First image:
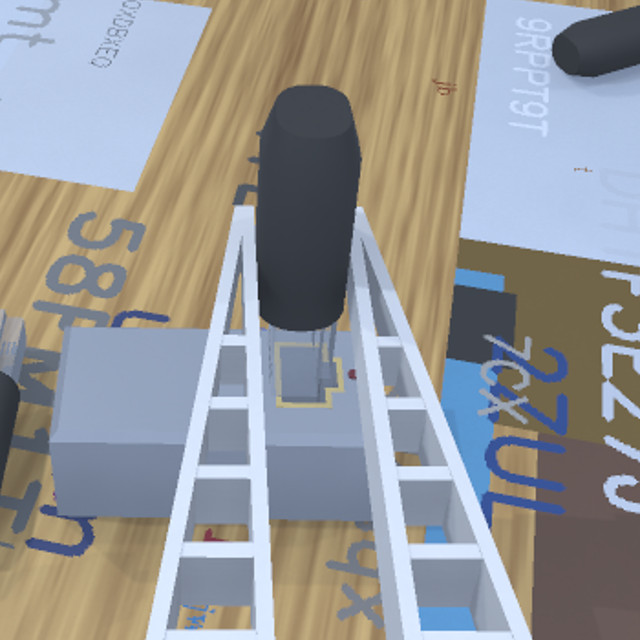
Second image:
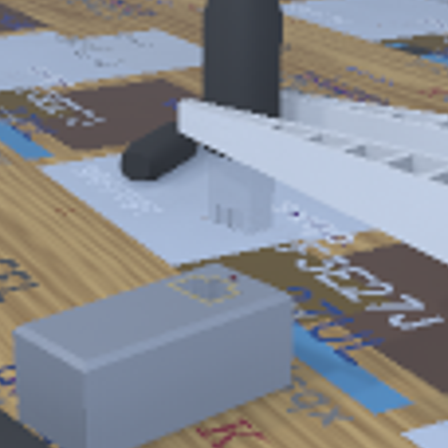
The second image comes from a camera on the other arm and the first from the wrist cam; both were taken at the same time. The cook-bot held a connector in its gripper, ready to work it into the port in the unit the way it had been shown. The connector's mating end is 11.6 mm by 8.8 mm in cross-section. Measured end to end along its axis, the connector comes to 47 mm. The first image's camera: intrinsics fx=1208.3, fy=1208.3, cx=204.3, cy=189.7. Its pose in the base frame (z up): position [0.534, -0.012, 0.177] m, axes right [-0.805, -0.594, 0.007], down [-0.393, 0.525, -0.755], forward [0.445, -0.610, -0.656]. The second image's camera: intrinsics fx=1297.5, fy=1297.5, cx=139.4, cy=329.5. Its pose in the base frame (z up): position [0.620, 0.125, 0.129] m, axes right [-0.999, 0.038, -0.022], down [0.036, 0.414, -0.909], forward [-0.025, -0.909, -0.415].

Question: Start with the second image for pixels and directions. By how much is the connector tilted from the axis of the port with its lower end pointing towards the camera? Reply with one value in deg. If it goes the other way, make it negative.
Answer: 0
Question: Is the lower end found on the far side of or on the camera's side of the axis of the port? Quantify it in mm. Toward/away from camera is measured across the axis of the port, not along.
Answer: 14 mm to the camera's side
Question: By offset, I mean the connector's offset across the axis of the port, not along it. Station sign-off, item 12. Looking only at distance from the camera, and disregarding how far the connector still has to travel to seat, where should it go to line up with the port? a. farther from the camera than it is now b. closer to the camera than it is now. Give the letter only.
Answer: a
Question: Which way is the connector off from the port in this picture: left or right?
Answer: right
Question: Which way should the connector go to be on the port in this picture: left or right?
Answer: left
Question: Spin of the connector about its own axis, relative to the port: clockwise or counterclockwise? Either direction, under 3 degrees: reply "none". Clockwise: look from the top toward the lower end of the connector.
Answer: none
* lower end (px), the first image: [291, 366]
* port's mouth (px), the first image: [302, 374]
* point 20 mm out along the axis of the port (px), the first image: [310, 290]
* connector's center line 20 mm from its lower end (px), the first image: [300, 269]
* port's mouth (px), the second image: [203, 289]
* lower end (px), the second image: [240, 223]
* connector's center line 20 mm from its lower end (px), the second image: [241, 124]
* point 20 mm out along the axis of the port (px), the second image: [203, 199]
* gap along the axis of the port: 20 mm
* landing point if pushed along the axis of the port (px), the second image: [239, 315]
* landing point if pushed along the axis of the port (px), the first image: [285, 449]
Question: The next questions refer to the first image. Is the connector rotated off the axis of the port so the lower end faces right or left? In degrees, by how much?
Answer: 0 degrees
